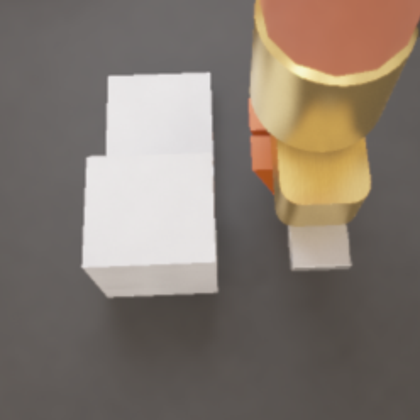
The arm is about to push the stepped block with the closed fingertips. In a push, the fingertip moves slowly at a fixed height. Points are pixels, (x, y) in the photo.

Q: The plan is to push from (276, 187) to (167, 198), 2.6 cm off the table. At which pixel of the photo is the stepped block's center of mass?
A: (157, 202)

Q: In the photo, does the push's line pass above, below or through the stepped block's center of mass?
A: Through it

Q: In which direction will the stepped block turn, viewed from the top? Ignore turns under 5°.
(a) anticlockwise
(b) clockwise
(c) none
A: c
